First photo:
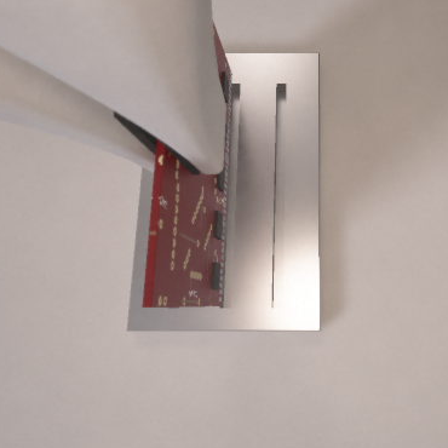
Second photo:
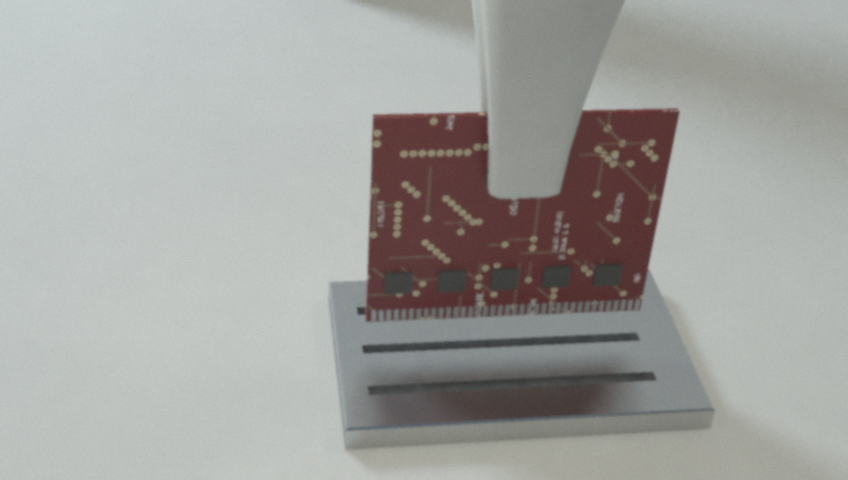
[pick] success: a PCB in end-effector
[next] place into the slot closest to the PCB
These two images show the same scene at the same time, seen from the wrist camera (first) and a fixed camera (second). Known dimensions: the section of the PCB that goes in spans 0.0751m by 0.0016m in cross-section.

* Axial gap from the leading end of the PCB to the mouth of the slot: 9.7 mm
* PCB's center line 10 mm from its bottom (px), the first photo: x=218, y=174
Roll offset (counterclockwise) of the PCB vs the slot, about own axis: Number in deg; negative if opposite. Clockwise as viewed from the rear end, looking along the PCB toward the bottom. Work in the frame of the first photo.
0
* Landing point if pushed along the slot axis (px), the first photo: x=230, y=190
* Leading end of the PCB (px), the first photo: x=224, y=183
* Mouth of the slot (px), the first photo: x=230, y=189
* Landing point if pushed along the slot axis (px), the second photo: x=501, y=342
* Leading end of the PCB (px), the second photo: x=504, y=314
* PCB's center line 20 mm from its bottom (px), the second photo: x=511, y=255
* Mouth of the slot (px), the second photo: x=502, y=342
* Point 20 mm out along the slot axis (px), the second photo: x=509, y=285
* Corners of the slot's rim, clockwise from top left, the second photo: x=361, y=345, x=636, y=332, x=640, y=340, x=363, y=353
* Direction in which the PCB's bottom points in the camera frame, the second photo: [-0.05, 0.81, 0.58]
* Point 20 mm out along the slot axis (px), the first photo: x=219, y=173
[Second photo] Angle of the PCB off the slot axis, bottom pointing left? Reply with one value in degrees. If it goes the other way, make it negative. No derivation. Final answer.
0
